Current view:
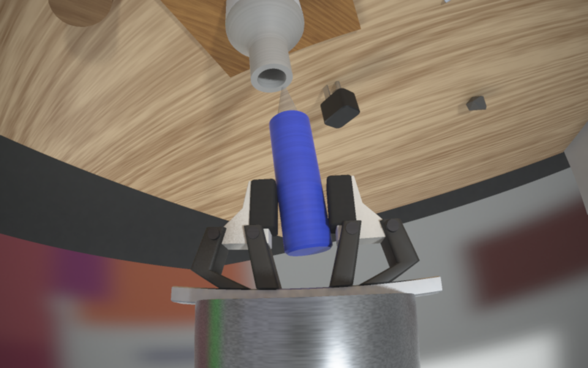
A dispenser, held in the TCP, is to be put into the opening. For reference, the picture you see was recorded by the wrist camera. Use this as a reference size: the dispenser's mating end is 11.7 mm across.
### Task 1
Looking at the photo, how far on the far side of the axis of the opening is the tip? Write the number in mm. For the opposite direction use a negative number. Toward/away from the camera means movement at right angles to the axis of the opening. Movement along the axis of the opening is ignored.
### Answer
2
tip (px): [283, 88]
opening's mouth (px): [271, 78]
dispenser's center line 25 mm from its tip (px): [290, 128]
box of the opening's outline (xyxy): [257, 68, 286, 88]
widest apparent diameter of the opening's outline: 29 px
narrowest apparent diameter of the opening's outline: 20 px
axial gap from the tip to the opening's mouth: 6 mm
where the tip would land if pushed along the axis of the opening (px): [282, 79]
